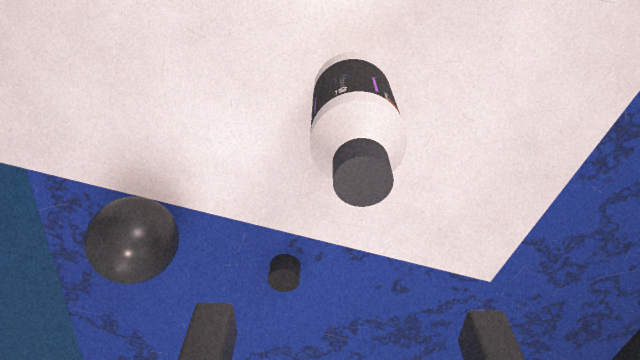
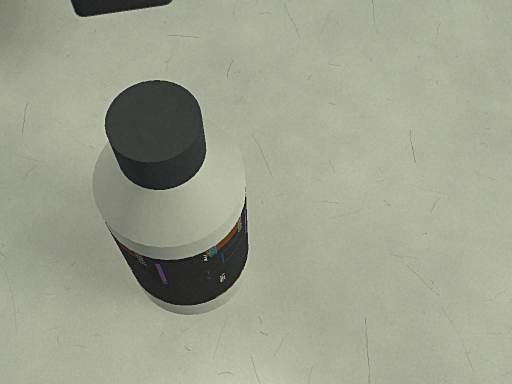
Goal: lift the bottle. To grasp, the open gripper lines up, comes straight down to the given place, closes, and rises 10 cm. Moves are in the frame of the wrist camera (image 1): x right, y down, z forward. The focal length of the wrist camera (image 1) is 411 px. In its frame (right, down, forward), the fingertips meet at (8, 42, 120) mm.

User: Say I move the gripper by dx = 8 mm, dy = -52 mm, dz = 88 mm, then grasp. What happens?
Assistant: It's held firmly, and lifts cleanly.

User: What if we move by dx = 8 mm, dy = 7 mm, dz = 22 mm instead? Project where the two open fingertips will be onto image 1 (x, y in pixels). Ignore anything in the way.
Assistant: (273, 317) and (464, 323)

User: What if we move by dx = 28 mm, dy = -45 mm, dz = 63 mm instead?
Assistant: (326, 169) and (475, 174)
